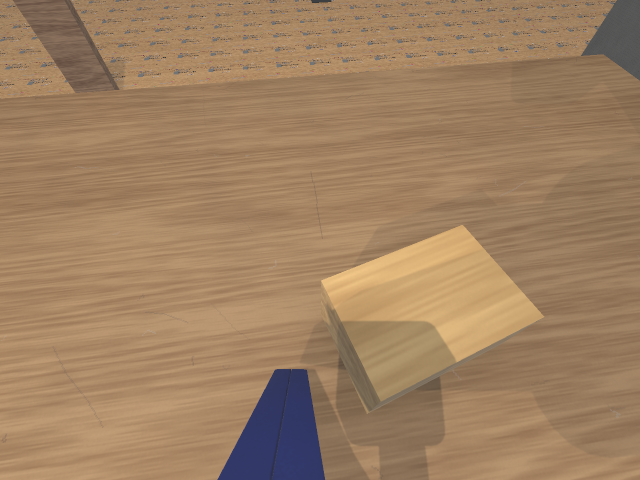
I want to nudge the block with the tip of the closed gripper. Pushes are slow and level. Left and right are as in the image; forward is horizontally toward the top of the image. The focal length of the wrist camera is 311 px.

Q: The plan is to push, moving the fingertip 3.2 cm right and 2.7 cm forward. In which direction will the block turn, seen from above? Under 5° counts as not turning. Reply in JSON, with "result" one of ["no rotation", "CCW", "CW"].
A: {"result": "CW"}
